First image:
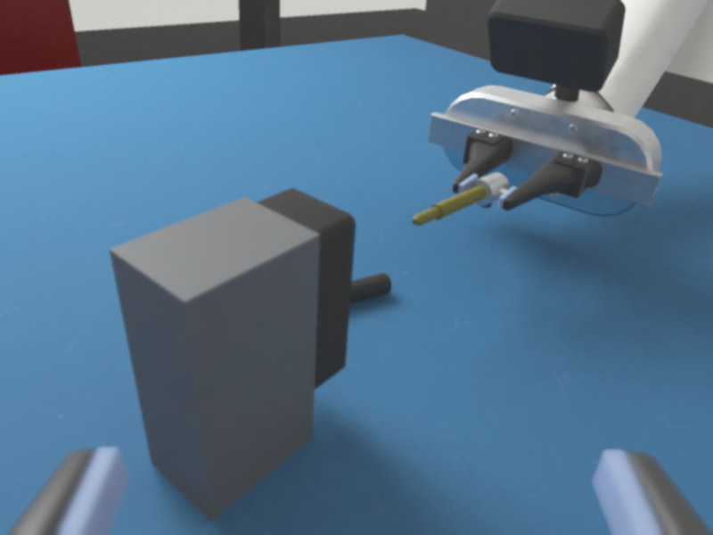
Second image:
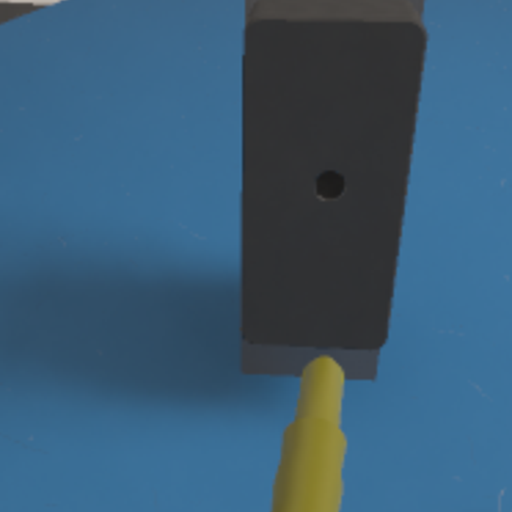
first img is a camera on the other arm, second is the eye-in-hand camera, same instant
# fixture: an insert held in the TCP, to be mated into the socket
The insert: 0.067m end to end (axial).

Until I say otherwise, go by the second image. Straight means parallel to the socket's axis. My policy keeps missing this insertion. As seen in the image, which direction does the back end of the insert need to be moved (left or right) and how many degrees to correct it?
Right, 5 degrees

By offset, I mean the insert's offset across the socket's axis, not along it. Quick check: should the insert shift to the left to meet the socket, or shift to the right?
It should shift to the right.

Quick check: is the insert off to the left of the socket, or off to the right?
It's off to the left.

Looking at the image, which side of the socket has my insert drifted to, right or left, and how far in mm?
Left, 1.5 mm
